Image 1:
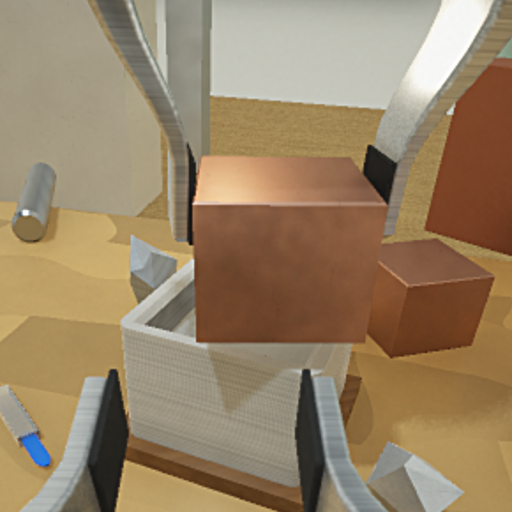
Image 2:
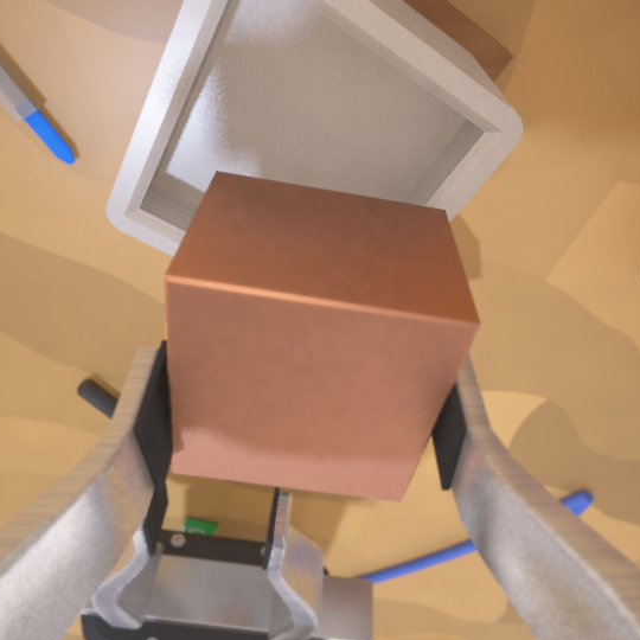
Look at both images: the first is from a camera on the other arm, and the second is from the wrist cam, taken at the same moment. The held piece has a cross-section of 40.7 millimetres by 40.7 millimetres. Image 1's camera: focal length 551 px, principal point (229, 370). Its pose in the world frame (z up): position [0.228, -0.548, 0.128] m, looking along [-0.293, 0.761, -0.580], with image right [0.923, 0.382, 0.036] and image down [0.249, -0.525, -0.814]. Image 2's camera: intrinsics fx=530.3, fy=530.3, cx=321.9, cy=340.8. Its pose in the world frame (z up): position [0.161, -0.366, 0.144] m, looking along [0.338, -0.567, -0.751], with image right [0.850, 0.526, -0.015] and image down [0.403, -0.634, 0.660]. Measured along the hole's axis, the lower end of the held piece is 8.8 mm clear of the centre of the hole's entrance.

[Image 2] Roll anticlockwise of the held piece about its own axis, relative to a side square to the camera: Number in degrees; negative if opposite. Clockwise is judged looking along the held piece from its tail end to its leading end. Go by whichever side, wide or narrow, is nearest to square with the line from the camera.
-4
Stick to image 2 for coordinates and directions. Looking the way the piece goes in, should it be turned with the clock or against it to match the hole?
With it
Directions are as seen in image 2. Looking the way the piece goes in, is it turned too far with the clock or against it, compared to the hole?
Against it
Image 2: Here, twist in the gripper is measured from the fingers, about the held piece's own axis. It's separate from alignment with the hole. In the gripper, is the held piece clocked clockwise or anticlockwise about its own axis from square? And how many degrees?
9° clockwise
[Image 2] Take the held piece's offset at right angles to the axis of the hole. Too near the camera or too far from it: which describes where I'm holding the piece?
Too far from it.
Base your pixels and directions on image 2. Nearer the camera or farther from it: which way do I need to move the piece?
Nearer the camera.
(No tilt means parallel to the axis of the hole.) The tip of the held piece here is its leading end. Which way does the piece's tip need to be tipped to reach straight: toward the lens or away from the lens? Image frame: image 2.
Toward the lens, by 2°.
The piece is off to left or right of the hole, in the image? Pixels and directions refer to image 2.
Right
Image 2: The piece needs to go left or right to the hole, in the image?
Left
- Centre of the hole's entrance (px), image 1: (250, 302)
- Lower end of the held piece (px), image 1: (274, 305)
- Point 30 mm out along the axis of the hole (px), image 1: (256, 205)
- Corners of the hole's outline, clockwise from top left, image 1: (142, 320), (210, 258), (345, 286), (304, 361)
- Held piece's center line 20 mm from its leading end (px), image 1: (278, 234)
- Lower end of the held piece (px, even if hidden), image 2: (315, 284)
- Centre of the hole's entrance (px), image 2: (302, 176)
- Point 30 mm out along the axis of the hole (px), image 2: (293, 263)
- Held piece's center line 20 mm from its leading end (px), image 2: (309, 349)
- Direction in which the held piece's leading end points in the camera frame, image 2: [0.04, -0.64, 0.77]
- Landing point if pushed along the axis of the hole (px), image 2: (316, 260)
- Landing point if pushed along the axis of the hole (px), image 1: (272, 333)
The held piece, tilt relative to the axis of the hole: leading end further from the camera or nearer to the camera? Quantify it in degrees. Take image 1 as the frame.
1° nearer
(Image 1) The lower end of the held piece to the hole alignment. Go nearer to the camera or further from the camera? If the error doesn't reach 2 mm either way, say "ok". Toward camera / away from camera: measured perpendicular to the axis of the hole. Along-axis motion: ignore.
Further
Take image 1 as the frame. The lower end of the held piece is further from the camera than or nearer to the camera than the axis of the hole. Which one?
Nearer
